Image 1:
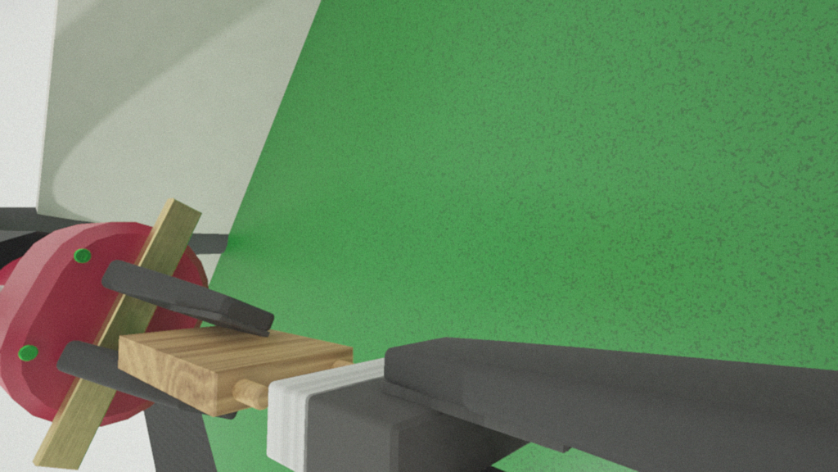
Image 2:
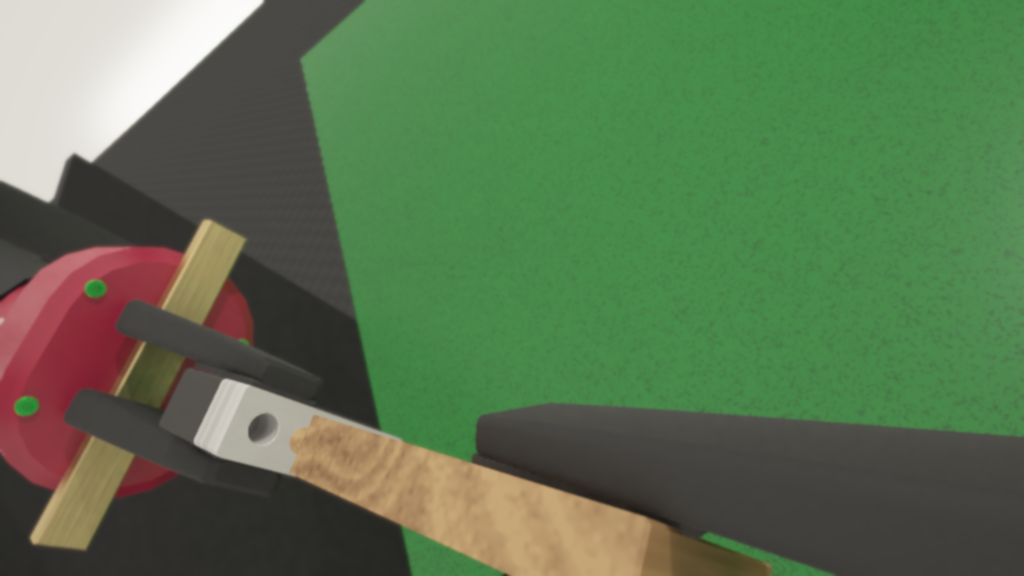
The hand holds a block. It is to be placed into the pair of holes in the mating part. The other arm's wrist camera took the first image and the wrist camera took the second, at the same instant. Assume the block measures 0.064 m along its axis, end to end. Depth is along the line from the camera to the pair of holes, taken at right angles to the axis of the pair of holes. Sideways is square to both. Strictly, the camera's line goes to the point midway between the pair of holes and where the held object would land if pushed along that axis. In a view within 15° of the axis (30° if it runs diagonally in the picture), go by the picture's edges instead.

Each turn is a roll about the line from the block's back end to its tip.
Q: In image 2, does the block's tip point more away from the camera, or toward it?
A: away
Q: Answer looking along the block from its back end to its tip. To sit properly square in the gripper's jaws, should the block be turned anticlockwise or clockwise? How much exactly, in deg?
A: 23° anticlockwise
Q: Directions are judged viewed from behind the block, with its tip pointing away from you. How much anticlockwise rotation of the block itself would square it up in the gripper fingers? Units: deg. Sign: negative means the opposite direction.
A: 23
